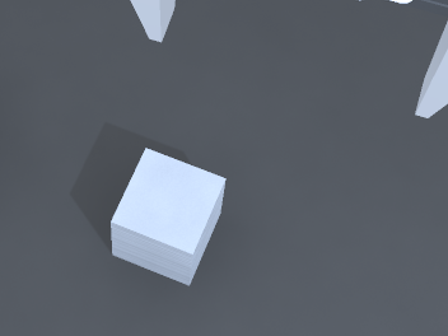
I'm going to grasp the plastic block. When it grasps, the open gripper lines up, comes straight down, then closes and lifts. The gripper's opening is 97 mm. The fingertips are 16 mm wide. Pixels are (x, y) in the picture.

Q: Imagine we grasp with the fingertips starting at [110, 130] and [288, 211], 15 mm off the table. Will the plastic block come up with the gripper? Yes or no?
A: No
